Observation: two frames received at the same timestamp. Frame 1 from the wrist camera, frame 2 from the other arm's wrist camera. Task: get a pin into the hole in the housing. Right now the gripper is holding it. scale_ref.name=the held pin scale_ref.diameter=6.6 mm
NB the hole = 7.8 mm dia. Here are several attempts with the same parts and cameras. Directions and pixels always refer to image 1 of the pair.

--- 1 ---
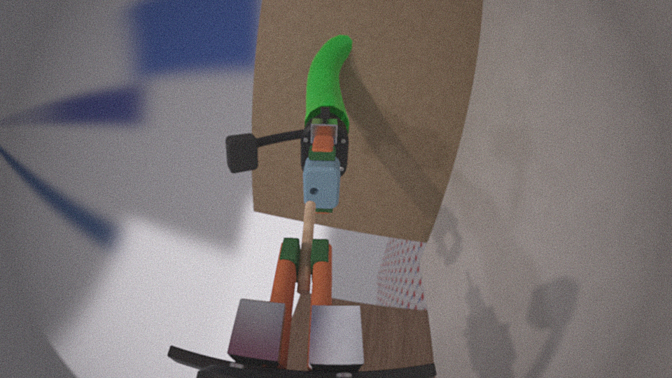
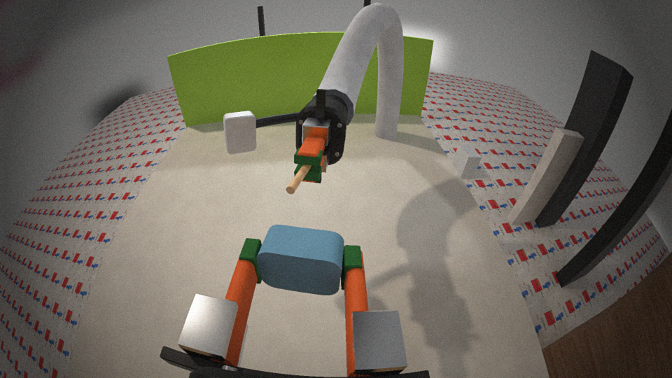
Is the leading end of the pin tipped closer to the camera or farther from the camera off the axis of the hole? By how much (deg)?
Closer, 6.7°

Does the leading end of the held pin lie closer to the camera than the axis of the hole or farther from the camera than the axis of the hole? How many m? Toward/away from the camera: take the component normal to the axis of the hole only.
Closer, 0.0214 m

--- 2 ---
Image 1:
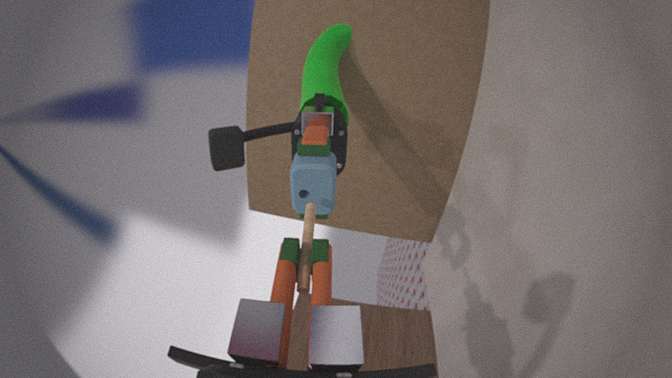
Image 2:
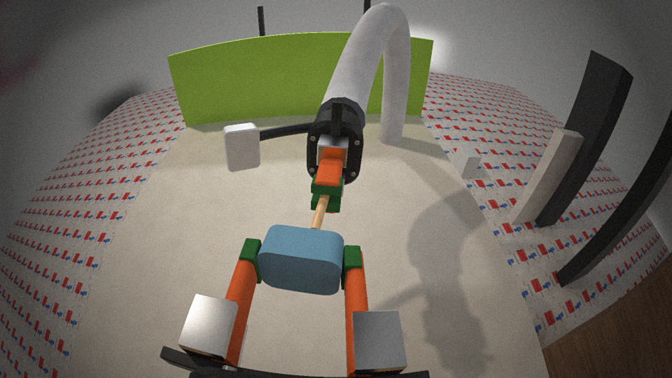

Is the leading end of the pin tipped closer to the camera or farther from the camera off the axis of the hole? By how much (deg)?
Closer, 2.7°

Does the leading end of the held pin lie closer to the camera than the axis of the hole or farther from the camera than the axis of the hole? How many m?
Farther, 0.0008 m

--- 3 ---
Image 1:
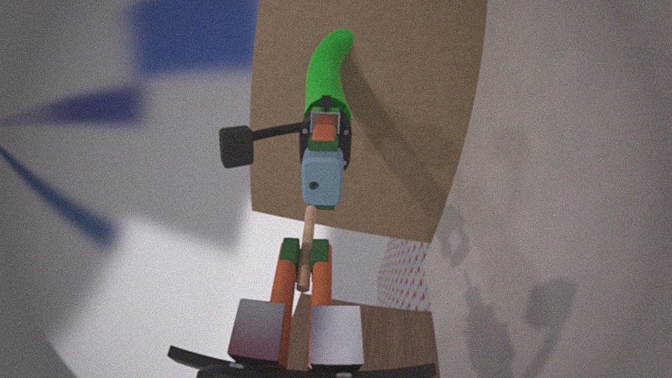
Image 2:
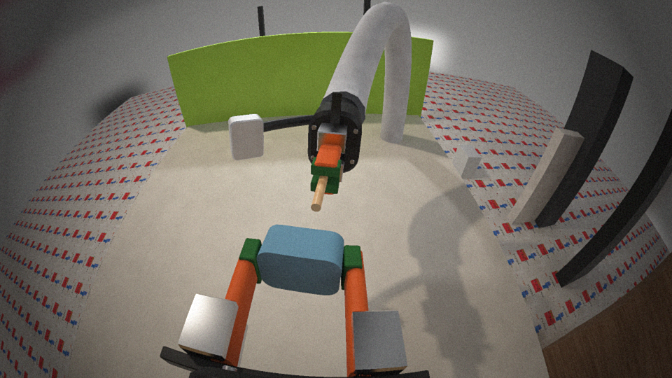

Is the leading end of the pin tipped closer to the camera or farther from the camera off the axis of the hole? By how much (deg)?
0.0°

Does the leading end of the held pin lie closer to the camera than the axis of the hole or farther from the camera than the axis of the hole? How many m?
0.0000 m
